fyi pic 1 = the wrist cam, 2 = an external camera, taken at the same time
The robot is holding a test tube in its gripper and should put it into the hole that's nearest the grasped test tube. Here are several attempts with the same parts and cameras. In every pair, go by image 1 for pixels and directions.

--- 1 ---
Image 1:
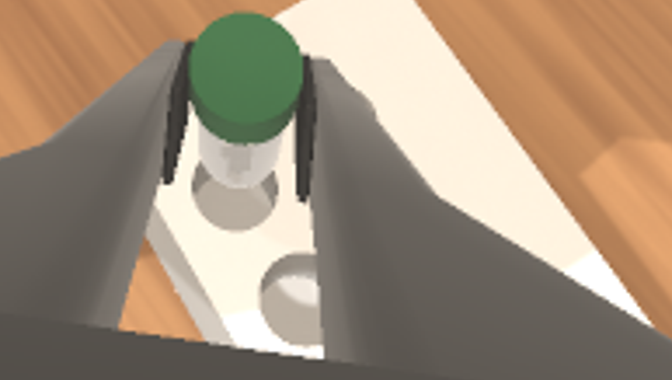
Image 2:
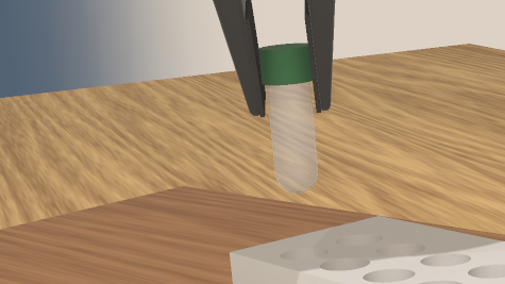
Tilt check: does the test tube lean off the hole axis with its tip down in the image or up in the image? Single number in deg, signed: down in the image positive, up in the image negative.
0

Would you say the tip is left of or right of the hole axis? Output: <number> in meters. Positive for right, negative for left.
0.0000

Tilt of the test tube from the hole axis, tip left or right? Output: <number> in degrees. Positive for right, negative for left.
0

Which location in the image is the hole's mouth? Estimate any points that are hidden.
(234, 186)

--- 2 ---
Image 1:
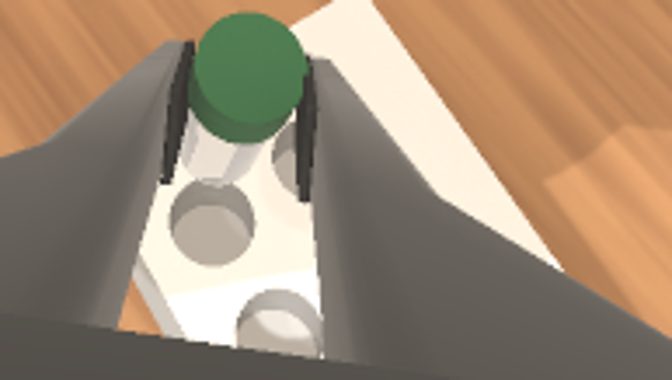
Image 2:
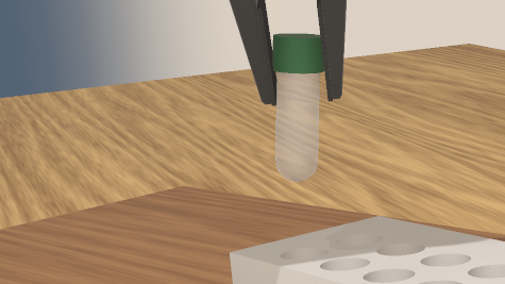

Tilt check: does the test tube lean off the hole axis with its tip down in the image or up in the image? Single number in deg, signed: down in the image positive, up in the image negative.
0

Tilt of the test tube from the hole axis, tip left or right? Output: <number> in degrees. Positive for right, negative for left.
-6

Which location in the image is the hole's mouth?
(211, 221)
